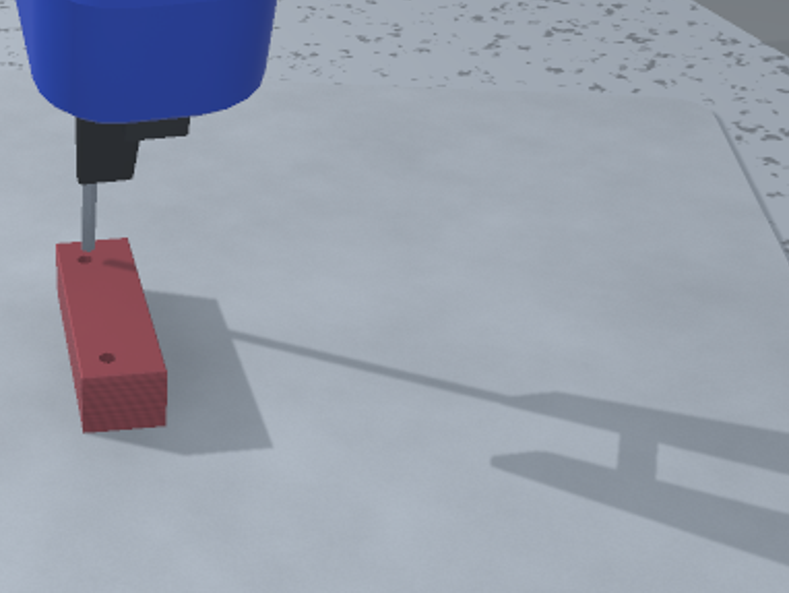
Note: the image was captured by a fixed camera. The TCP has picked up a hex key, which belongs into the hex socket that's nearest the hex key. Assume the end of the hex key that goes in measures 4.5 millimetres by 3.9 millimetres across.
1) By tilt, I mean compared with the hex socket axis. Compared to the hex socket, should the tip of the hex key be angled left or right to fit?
Right.
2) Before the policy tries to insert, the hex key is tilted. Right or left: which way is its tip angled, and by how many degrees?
Left, 2 degrees
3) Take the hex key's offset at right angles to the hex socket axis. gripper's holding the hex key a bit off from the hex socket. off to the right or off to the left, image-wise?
to the right
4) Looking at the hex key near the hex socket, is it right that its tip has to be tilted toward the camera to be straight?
Yes
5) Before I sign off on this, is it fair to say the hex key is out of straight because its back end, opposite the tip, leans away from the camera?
No
